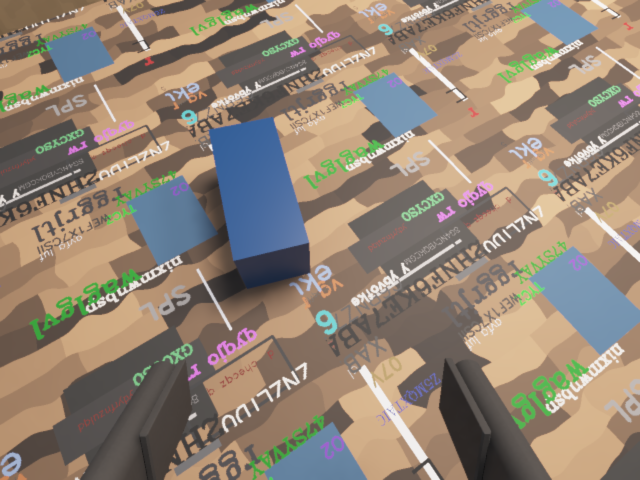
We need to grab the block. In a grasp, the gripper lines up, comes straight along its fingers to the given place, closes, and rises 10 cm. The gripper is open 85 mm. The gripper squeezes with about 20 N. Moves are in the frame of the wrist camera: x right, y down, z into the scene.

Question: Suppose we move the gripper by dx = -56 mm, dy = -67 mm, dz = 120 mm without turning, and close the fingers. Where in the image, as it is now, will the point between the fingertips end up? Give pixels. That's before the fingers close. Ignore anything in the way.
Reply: (231, 211)

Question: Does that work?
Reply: No
